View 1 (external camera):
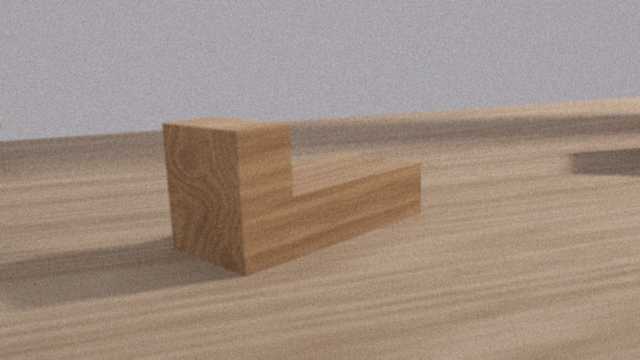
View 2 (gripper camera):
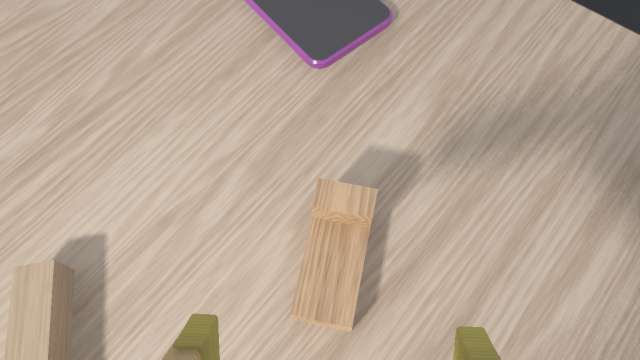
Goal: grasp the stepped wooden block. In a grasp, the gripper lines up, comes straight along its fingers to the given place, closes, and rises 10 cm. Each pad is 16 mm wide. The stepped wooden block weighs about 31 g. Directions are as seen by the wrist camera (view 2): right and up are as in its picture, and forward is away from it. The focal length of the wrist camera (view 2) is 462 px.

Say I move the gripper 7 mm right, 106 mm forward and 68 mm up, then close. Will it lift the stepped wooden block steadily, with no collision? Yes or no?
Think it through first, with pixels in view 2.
Open fingertips: (274, 148) and (409, 153)
Their height above the table: 46 mm
Way in: clear.
Between the pads: nothing. They close 8 mm to the side of it.
Answer: No
